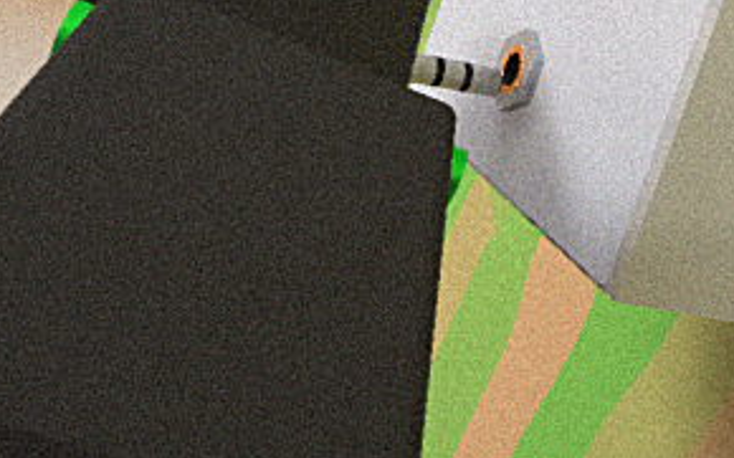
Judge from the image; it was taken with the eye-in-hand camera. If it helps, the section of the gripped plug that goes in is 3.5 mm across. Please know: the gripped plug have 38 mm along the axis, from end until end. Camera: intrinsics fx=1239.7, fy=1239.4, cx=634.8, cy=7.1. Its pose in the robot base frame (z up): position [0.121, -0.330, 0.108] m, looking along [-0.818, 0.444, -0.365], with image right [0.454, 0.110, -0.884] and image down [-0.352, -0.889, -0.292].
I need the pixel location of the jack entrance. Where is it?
[512, 69]

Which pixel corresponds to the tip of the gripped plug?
[498, 83]

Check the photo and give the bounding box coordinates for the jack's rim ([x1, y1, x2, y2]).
[503, 52, 521, 86]

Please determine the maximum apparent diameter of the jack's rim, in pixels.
36 px

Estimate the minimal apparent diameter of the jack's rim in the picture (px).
16 px

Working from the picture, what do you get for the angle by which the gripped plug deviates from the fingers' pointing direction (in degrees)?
71°

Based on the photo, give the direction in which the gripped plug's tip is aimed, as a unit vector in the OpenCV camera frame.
[0.84, 0.20, 0.50]

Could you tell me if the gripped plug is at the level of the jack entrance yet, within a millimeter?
Yes

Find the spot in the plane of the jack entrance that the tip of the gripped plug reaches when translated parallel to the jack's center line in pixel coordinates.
[500, 83]

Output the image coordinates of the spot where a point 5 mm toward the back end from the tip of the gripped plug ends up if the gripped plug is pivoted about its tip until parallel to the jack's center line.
[461, 73]

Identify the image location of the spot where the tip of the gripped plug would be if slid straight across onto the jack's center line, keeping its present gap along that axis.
[510, 68]

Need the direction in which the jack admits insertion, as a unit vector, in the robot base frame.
[-0.14, 0.09, -0.99]

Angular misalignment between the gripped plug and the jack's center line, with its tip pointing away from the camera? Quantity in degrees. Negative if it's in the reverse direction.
-1

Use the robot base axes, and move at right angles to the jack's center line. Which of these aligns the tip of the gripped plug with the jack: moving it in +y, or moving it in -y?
+y

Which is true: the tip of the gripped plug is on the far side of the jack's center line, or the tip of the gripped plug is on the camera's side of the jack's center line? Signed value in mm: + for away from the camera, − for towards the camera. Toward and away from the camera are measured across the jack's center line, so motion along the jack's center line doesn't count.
2

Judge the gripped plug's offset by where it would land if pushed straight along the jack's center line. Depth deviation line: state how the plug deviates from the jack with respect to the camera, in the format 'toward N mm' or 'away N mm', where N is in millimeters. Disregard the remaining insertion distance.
away 2 mm

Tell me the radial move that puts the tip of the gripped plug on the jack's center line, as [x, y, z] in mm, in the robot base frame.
[2.5, 1.1, -0.3]

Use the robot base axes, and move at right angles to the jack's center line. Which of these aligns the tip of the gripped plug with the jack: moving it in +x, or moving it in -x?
+x

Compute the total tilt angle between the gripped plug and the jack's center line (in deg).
4°
